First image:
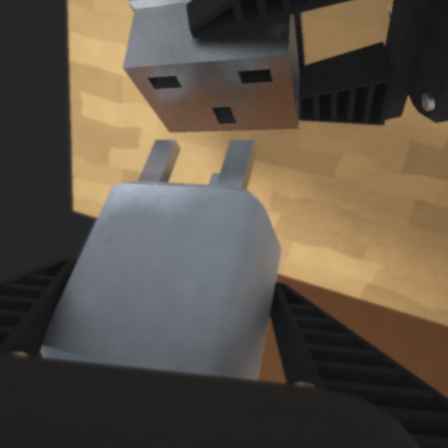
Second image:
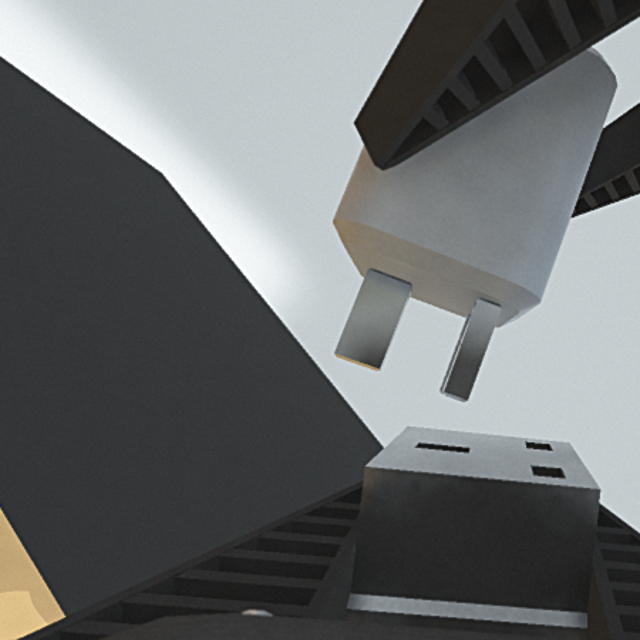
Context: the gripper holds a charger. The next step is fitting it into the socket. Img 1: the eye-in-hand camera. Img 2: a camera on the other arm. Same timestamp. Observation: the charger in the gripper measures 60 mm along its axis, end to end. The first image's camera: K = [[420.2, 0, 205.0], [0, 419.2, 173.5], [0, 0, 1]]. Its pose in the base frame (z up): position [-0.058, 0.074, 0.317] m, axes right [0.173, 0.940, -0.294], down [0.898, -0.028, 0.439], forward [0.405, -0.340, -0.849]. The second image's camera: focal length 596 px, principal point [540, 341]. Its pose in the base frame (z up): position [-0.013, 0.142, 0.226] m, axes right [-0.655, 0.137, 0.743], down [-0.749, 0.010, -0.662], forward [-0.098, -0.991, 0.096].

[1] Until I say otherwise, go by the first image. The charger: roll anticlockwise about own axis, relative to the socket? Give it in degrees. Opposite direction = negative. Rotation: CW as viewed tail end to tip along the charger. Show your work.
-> Across its tip, its midline runs from [171, 163] to [263, 165]
Matched to the socket, that would run from [169, 160] to [264, 169]
So it's rolled about 6° anticlockwise
=> 6

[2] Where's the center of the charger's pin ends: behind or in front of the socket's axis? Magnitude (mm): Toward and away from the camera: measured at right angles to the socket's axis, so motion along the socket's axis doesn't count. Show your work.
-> The first image: tip at [215, 164], socket at [218, 101]
The second image: tip at [399, 379], socket at [487, 452]
Let g be the gap along the axis, d the offset away from the first image's camera, and s the offset to the right in the first image
s ≈ 1.1 mm
In the first image it looks 17.7 mm out along the axis: 0.86 g + 0.52 d = 17.7
In the second image it looks -16.7 mm across the axis (right is positive): -0.96 d - 0.28 s = -16.7
Solving: g = 10.3 mm, d = 17.1 mm
=> behind, 17.1 mm

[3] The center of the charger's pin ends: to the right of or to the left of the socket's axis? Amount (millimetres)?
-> right, 1.1 mm

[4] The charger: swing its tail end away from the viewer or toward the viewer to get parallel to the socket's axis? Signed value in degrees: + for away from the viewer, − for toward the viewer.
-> 11

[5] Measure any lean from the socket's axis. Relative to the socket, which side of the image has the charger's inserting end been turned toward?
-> Right

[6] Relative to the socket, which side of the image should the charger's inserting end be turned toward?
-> Left
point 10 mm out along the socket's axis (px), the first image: [214, 136]
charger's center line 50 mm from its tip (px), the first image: [158, 344]
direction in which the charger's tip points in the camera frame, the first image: [0.26, -0.81, 0.52]
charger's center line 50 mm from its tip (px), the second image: [496, 124]
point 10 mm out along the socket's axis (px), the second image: [494, 393]
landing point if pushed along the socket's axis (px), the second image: [392, 438]
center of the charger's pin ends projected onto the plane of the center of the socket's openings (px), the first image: [218, 131]

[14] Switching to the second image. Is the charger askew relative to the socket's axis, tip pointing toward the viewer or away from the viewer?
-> toward

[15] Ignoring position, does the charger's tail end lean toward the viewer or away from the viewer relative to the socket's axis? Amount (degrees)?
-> away, 5°
